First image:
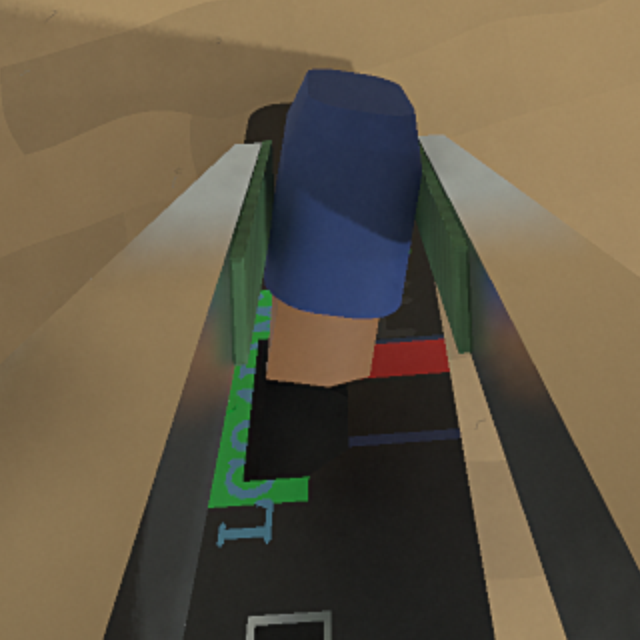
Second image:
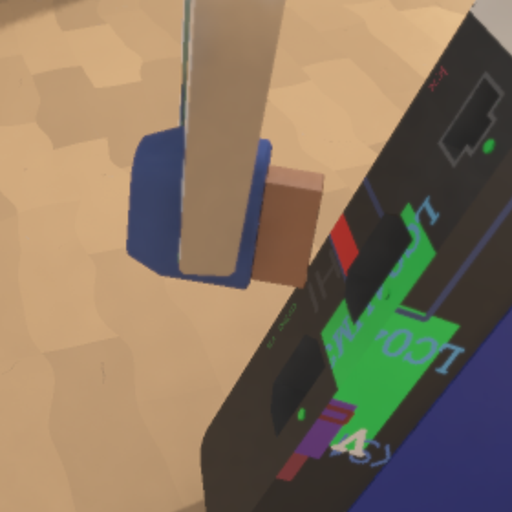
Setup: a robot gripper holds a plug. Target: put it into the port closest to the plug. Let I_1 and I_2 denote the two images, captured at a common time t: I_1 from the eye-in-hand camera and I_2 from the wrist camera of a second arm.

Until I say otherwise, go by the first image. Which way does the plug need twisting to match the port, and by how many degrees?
Clockwise, 2°
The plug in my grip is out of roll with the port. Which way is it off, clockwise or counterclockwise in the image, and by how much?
Counterclockwise, by 2°.
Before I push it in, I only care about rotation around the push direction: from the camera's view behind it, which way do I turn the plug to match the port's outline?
Clockwise
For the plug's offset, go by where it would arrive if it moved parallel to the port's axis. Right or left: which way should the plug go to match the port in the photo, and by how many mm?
Left, 3 mm
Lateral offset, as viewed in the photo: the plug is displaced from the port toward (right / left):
Right
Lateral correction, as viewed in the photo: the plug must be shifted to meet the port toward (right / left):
Left
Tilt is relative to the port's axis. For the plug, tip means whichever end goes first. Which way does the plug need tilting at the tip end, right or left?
Right
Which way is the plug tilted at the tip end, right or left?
Left
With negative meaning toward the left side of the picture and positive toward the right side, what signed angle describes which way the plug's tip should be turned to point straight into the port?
+17°
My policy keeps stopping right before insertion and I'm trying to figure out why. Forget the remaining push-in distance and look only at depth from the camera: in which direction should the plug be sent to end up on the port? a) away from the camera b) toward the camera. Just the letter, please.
a
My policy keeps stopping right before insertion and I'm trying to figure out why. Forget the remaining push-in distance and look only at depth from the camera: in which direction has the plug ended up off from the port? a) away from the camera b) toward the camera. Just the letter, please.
b
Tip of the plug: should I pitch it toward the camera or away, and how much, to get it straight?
Away, 17°
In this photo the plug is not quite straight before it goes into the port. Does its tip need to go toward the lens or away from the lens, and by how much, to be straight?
Away from the lens, 17°
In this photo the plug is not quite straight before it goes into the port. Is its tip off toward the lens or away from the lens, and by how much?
Toward the lens, 17°
